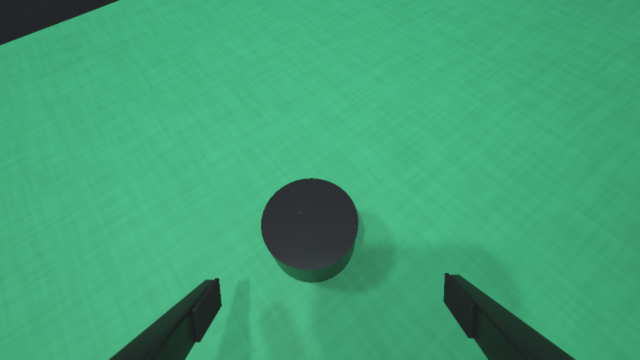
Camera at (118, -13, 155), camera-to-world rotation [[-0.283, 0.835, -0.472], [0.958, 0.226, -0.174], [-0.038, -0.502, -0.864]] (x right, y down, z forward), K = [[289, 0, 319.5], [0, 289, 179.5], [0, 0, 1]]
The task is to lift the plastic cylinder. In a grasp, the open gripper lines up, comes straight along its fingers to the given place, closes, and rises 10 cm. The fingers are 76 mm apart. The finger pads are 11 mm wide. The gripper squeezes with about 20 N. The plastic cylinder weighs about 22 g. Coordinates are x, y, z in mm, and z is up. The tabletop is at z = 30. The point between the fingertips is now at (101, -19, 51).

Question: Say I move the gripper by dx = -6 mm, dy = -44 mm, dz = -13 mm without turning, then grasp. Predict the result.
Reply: A finger hits the plastic cylinder on the way in.
